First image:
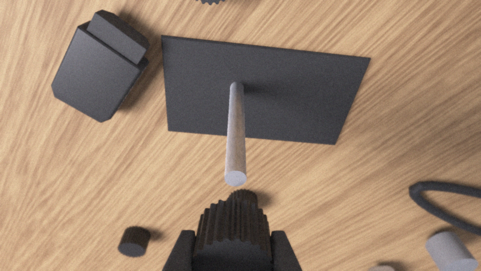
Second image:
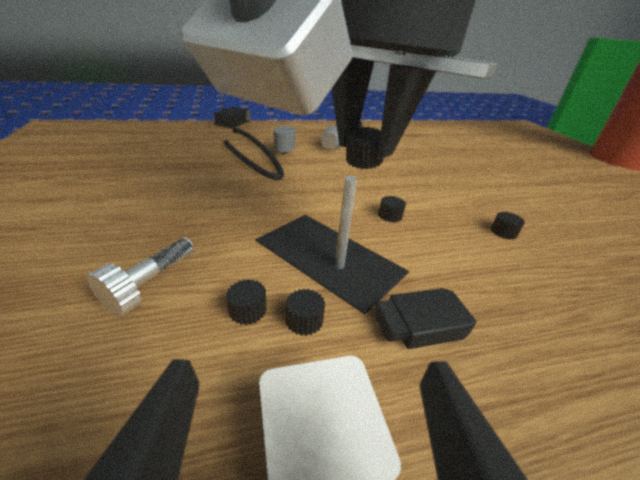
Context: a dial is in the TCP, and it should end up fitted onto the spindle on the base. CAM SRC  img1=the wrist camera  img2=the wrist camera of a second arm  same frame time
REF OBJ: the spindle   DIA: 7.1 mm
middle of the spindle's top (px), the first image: (235, 178)
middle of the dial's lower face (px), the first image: (233, 225)
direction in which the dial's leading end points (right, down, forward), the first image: [0.00, -0.43, 0.90]
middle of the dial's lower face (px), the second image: (364, 159)
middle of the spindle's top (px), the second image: (351, 178)
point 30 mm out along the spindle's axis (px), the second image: (358, 127)
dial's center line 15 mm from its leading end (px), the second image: (366, 135)
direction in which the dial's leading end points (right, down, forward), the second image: [0.03, 0.72, 0.70]
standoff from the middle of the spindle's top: 0.0085 m
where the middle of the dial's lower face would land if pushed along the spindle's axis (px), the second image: (362, 172)
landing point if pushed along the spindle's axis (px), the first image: (234, 203)
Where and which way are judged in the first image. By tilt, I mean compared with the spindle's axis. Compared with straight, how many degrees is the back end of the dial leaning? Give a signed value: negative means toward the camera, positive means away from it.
-10°
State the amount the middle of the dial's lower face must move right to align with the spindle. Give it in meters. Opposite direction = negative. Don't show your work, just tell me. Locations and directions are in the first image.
0.0003
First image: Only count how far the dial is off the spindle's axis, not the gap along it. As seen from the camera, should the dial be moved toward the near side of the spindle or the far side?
near
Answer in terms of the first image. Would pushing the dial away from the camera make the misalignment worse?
Yes
